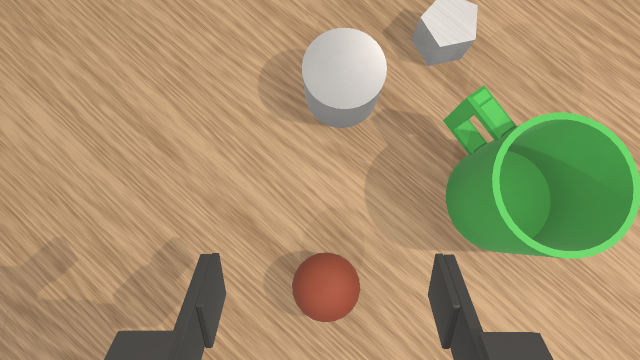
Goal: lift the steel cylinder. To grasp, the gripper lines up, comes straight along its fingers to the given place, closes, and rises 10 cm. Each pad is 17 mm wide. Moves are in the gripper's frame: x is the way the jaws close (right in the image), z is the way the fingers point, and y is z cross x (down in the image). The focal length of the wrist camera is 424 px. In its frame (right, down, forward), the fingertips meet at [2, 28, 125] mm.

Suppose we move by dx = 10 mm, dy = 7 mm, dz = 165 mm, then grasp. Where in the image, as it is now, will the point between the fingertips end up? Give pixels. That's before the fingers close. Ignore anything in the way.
[341, 92]

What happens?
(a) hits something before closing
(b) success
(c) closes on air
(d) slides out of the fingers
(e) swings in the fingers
b
